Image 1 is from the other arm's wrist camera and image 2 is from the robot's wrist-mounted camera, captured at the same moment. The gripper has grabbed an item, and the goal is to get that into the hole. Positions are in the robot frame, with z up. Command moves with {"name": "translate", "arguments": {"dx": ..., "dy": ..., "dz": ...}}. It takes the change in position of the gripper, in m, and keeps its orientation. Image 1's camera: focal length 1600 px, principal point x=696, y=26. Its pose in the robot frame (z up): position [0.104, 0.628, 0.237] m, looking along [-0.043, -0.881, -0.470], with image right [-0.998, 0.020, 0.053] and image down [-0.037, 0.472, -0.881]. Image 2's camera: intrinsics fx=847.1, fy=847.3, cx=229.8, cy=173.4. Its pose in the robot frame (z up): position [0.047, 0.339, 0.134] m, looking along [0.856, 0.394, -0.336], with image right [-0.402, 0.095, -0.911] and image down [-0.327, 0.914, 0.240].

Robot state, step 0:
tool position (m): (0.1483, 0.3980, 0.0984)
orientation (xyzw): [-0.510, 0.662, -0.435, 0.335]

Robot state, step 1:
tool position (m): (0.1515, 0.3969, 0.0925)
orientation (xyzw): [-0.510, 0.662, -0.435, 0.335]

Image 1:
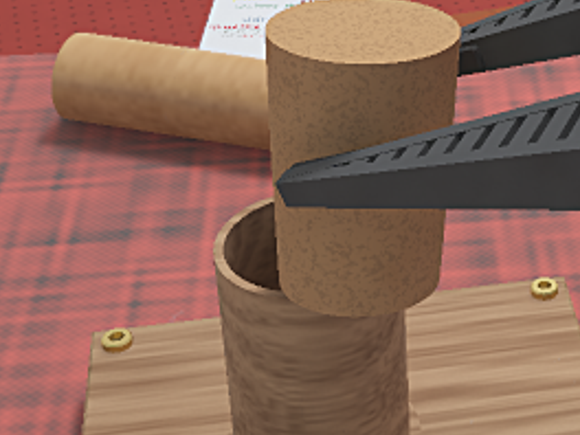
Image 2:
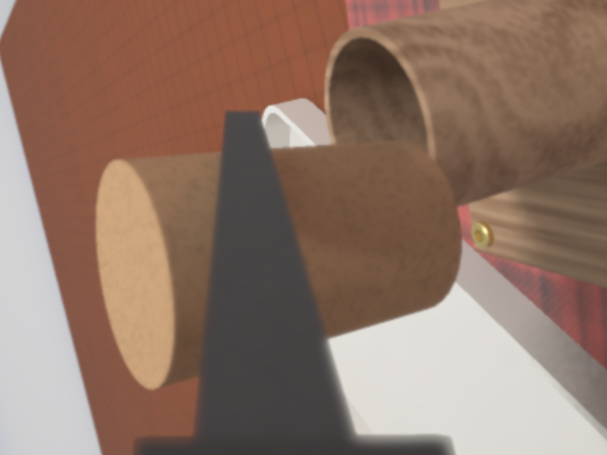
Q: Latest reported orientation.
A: [-0.510, 0.662, -0.435, 0.335]
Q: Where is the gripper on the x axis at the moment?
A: 0.1515
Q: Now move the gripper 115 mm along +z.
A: {"name": "translate", "arguments": {"dx": 0.0000, "dy": 0.0000, "dz": 0.1150}}
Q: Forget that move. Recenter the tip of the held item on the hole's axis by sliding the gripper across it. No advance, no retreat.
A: {"name": "translate", "arguments": {"dx": 0.0114, "dy": -0.0128, "dz": 0.0000}}
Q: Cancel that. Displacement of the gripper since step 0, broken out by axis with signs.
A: (0.0032, -0.0011, -0.0059)
